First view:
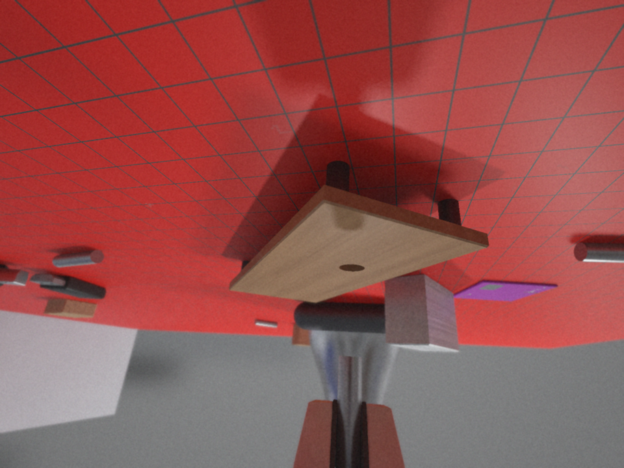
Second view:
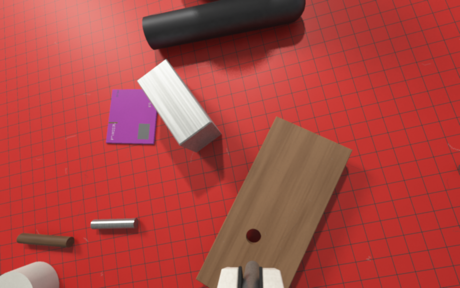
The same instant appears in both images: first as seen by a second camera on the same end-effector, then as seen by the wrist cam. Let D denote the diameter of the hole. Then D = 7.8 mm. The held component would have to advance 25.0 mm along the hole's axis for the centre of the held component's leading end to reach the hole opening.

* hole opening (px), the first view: x=351, y=268
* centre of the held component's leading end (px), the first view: x=350, y=356
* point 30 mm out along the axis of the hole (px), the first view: x=349, y=377
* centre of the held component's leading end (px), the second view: x=252, y=268
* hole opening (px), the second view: x=253, y=236
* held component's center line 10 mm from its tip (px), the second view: x=251, y=279
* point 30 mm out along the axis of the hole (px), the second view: x=251, y=256
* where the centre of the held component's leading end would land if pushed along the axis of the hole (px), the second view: x=254, y=249
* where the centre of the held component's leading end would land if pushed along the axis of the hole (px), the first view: x=352, y=262
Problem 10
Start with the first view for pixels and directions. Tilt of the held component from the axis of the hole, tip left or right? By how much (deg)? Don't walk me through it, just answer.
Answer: 0°
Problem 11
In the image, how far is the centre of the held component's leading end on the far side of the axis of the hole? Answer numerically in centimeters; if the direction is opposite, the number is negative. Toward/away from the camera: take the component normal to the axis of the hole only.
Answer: -0.61
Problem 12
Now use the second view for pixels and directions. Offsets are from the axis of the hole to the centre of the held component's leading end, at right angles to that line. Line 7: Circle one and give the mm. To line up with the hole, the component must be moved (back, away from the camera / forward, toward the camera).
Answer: Forward, toward the camera, 6.0 mm
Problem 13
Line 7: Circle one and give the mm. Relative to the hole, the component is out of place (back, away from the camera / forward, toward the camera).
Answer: Back, away from the camera, 6.0 mm
